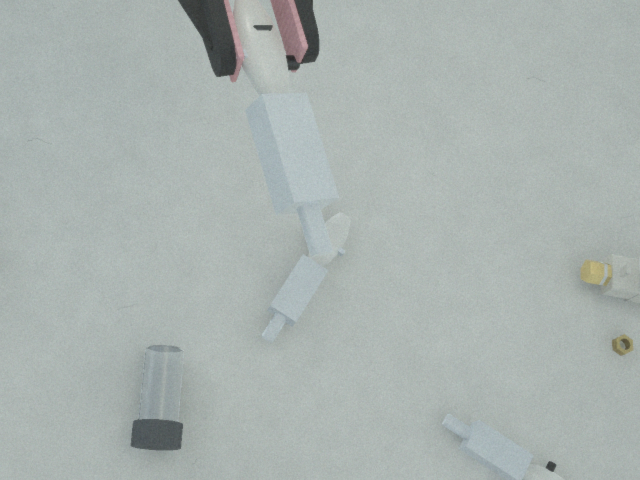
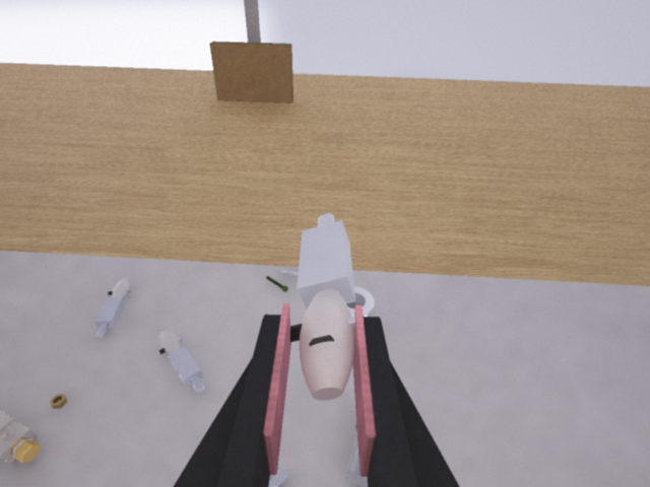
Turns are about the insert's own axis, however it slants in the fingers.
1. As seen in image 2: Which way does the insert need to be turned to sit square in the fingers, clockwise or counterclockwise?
clockwise
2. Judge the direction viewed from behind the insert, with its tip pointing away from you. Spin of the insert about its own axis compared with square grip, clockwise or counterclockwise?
counterclockwise
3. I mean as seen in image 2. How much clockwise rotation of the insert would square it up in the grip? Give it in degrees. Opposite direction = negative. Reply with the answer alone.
19
